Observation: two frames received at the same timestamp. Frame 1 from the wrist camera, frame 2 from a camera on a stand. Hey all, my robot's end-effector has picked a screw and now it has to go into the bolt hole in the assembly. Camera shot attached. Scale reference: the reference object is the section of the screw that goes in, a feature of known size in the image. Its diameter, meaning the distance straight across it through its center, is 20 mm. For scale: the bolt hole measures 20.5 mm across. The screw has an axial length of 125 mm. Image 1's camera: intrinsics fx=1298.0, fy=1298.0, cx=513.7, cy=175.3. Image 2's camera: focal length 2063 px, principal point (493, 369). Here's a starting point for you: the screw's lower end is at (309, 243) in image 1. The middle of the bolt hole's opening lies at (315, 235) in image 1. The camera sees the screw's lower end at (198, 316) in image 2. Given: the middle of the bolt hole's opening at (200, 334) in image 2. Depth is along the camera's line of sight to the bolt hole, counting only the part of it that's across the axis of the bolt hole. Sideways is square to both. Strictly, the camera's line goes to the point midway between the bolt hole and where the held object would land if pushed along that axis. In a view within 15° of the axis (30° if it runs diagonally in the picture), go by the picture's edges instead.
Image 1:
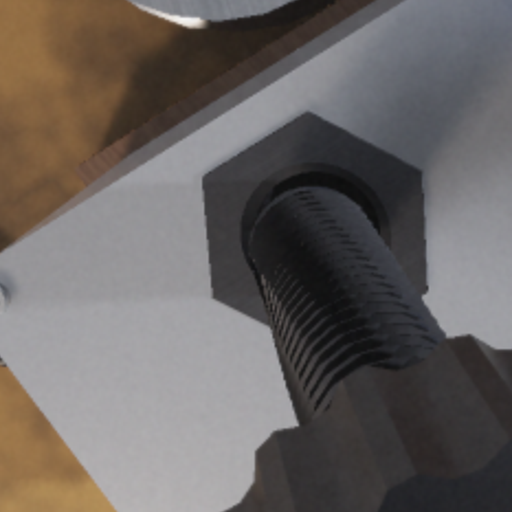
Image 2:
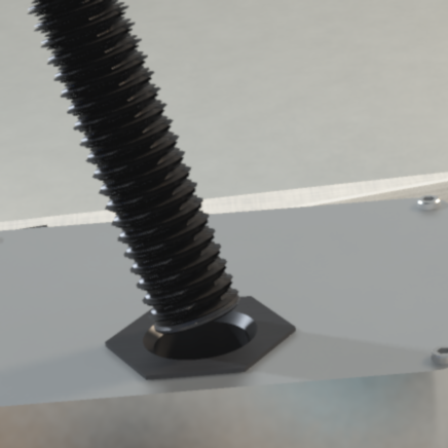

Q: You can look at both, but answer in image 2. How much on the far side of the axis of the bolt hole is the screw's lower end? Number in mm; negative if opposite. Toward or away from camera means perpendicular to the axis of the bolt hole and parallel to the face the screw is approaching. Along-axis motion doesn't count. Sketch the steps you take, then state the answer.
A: Image 2: leading end at (198, 316), bolt hole at (200, 334)
Image 1: leading end at (309, 243), bolt hole at (315, 235)
Let g be the gap along the axis, d the offset away from image 2's camera, and s the offset to the right in image 2
s ≈ 0.2 mm
In image 2 it looks 3.8 mm out along the axis: 0.9 g + 0.43 d = 3.8
In image 1 it looks -0.2 mm across the axis (right is positive): 0.93 d - 0.37 s = -0.2
Solving: g = 4.3 mm, d = -0.1 mm
Answer: -0.1
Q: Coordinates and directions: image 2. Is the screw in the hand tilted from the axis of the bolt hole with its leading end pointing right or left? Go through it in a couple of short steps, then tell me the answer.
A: Leading end at (198, 316)
50 mm back along its center line: (112, 96)
If it were straight, that would be at (168, 93)
The difference has a component of 56.4 px left
At about 4.96 px/mm, that's 56.4 / 4.96 = 11.4 mm
Its tail end leans asin(11.4 / 50) = 13° that way, so its leading end points right
Answer: right
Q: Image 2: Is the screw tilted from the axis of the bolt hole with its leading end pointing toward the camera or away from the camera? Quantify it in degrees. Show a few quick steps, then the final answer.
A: If it were straight, the screw would be seen about 65° from end-on
It's seen about 76° from end-on
Its tail end leans 76 - 65 = 11° away from the camera, so its leading end points toward the camera
Answer: 11° toward
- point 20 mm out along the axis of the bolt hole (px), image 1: (293, 274)
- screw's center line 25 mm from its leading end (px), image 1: (333, 293)
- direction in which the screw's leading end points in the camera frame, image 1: [-0.28, -0.23, 0.93]
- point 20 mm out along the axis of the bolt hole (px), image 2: (188, 248)
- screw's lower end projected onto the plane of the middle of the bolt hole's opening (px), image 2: (201, 334)
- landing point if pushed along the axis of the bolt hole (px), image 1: (314, 235)
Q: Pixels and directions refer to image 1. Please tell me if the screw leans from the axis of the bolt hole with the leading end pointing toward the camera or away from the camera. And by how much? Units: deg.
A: 9° away
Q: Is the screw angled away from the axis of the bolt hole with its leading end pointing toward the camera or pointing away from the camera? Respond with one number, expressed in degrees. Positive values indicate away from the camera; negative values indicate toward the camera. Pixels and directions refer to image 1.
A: 9
